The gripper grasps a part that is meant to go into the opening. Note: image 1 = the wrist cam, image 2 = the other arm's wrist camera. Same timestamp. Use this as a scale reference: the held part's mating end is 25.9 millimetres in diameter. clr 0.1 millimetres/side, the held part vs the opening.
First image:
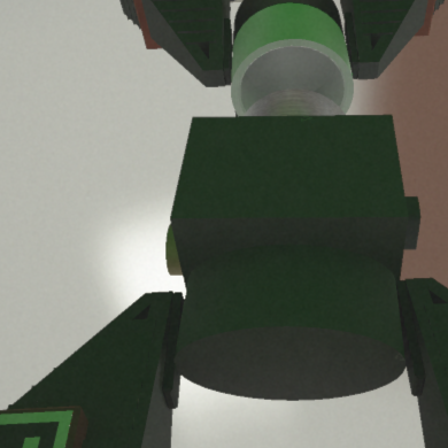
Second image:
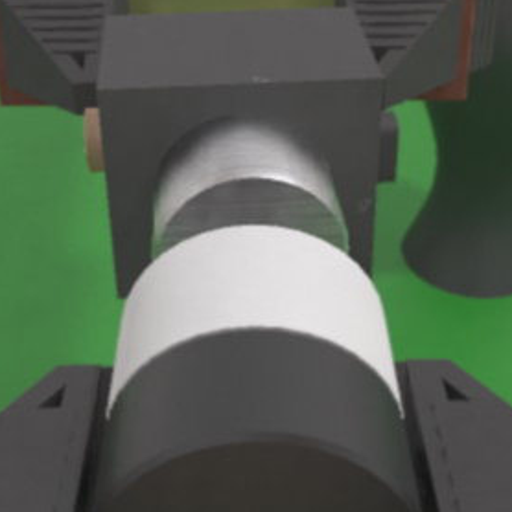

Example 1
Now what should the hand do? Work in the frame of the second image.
Tilt the part's tail end 3.7° to the right, pivoting on its leading end. Then slide it straight in.
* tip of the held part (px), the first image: (295, 133)
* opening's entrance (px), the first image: (292, 93)
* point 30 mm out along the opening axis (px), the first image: (298, 173)
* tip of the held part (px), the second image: (251, 259)
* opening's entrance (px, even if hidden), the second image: (253, 335)
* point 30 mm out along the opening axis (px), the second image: (251, 203)
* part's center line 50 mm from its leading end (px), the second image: (230, 96)
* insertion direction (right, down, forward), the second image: [0.02, 0.52, -0.85]
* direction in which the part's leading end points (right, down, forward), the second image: [0.08, 0.52, -0.85]
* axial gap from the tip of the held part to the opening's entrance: 16.0 mm
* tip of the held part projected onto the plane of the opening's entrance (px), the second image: (252, 335)
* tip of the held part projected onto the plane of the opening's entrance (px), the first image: (292, 93)
